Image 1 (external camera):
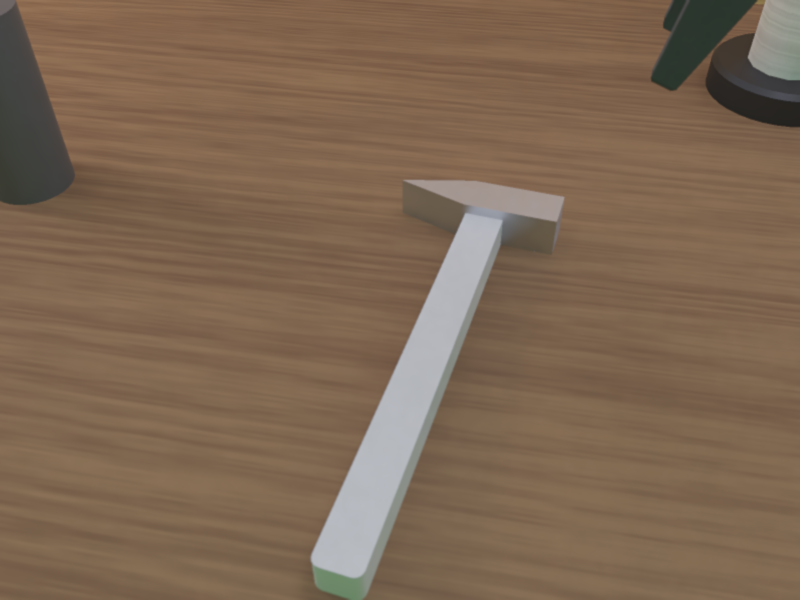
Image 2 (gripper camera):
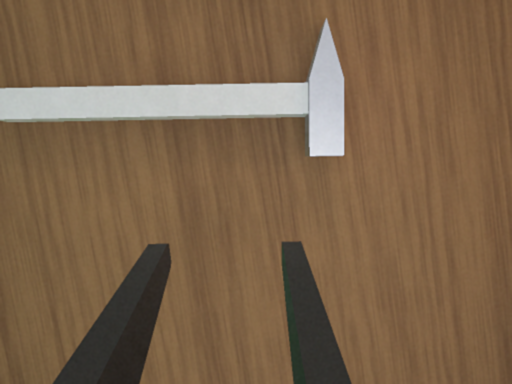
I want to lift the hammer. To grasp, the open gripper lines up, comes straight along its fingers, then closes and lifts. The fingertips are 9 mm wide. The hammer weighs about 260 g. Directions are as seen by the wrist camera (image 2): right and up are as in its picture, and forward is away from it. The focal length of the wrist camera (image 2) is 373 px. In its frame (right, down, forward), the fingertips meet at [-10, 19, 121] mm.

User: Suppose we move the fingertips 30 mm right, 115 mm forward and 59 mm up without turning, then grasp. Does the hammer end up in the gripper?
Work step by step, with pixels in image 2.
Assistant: Open fingertips: [260, 129] and [317, 128]
Their height above the table: 14 mm
Way in: a finger hits the hammer at [326, 137].
Answer: No

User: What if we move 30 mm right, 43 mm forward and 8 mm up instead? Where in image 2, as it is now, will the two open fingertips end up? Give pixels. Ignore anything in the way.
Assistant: [260, 218] and [342, 217]

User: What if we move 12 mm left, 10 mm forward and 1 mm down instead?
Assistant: [143, 251] and [246, 250]
